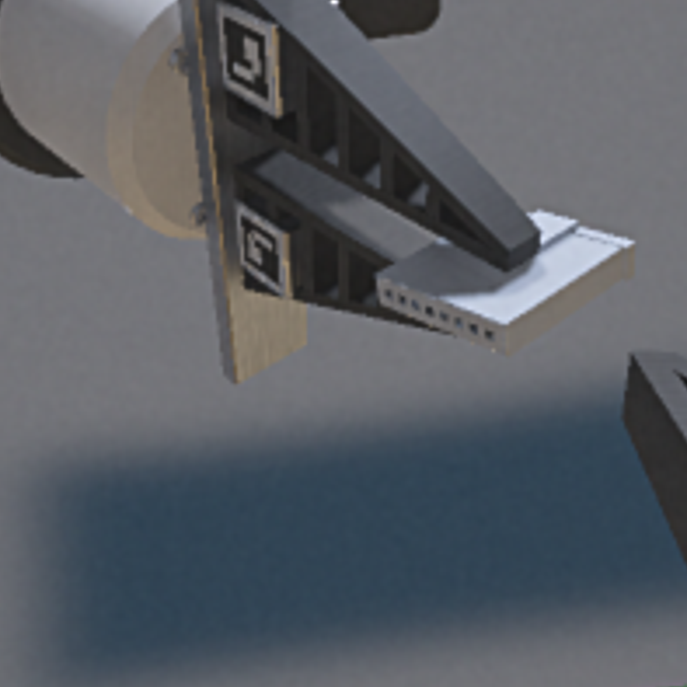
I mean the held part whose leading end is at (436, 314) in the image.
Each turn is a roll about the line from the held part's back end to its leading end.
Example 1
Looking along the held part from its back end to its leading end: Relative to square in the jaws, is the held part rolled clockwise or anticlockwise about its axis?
clockwise
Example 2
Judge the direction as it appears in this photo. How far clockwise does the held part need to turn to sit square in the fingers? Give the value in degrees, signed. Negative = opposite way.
+13
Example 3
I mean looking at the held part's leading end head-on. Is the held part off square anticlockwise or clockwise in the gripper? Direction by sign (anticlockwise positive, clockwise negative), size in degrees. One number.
+13
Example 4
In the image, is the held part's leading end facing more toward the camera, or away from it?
toward
